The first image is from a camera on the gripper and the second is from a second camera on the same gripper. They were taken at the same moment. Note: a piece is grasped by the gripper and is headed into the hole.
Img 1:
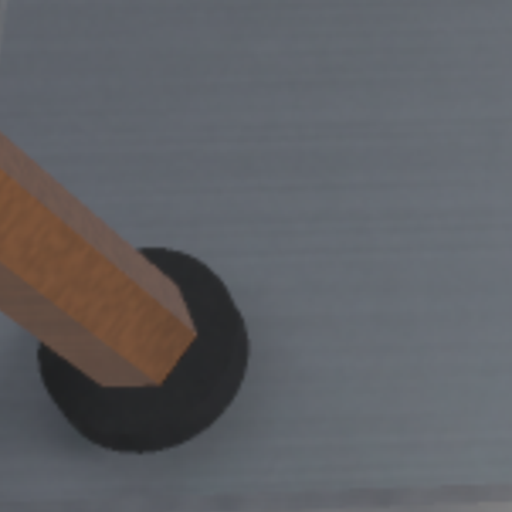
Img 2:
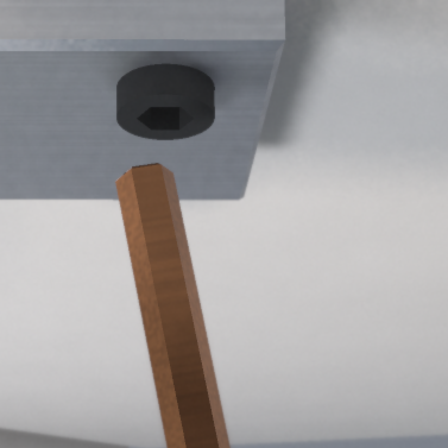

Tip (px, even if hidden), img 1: x=143, y=338
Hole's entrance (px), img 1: x=137, y=338
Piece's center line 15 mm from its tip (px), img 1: x=62, y=273
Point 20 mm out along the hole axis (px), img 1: x=81, y=250
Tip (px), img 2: x=143, y=174
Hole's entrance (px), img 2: x=165, y=118
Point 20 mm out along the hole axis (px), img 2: x=165, y=230
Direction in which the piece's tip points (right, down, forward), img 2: [-0.19, -0.96, 0.19]
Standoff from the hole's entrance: 11.9 mm
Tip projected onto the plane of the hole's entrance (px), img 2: x=144, y=106
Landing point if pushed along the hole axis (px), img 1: x=174, y=386
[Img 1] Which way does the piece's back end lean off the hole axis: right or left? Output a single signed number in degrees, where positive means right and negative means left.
-11
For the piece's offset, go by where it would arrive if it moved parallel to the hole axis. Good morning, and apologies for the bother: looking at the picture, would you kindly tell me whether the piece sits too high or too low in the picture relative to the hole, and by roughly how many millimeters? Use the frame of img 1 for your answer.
Too low, by 4.2 mm
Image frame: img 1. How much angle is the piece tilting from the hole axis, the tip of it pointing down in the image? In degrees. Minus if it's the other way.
-1
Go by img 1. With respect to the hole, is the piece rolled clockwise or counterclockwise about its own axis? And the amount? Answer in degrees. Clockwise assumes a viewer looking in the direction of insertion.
4° clockwise
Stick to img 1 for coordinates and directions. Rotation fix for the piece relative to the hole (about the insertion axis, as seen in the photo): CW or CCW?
CCW
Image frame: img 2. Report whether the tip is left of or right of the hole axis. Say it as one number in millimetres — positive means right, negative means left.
-3.6
